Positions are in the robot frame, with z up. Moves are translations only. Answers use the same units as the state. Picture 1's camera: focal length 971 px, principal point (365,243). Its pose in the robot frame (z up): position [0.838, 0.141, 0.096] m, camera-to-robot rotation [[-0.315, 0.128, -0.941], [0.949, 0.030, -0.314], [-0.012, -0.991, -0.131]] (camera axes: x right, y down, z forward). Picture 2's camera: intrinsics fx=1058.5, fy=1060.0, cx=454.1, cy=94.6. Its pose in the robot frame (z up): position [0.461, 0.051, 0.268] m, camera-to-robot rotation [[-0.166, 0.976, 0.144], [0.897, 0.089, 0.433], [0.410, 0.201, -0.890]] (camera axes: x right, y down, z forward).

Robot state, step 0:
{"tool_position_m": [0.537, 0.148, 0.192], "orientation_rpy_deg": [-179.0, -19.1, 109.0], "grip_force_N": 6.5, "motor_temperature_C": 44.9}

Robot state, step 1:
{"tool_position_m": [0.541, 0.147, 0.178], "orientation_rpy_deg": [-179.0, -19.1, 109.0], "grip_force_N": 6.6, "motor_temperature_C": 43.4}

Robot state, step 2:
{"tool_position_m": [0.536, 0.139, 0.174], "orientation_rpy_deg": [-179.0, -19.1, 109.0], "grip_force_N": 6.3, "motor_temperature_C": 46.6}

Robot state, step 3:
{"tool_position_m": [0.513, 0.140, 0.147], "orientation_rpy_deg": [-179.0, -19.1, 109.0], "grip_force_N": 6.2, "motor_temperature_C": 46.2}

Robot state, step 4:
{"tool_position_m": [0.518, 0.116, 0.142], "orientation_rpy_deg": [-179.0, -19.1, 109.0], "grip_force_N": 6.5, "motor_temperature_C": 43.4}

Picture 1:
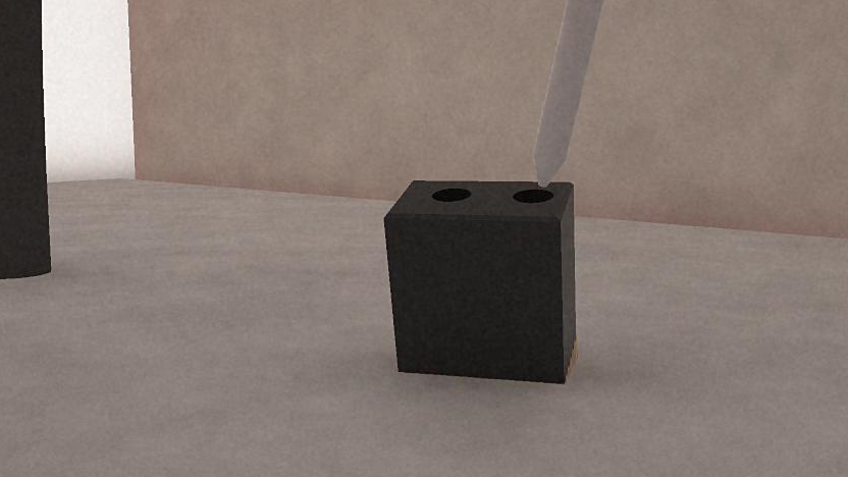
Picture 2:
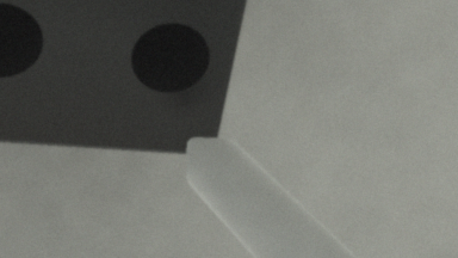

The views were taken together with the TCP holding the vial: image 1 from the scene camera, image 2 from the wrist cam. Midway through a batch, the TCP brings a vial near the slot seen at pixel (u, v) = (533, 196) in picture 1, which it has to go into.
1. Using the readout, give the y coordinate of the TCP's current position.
0.116
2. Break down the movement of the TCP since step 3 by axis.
[0.005, -0.024, -0.005]
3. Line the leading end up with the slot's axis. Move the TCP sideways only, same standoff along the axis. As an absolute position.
[0.505, 0.111, 0.146]
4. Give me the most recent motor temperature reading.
43.4 C
